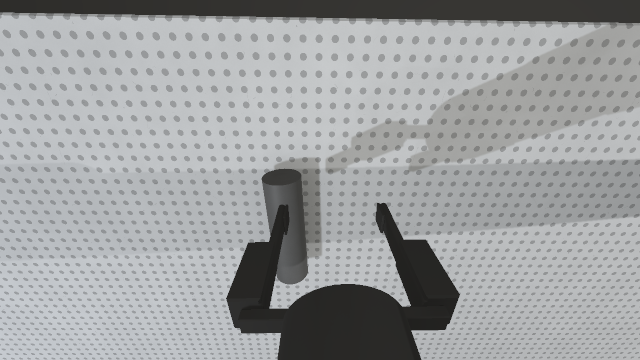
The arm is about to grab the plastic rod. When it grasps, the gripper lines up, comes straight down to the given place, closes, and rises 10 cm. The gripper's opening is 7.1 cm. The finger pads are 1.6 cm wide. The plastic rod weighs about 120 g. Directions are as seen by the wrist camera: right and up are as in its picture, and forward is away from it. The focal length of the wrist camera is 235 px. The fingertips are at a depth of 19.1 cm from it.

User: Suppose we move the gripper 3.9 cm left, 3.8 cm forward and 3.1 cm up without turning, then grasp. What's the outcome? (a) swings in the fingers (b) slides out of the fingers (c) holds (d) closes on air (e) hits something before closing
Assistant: c

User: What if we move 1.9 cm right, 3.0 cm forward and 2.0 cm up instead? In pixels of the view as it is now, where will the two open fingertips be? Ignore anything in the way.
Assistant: [312, 186] and [388, 185]

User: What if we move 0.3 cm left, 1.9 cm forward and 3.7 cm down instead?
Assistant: [288, 251] and [367, 250]

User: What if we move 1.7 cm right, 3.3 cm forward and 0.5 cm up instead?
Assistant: [310, 202] and [385, 201]

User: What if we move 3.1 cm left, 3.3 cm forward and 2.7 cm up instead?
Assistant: [261, 179] and [335, 178]

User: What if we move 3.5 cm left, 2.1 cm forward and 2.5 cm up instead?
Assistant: [253, 181] and [331, 180]

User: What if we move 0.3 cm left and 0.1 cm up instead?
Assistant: [284, 211] and [372, 210]

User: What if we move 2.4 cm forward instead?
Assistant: [292, 209] and [369, 207]
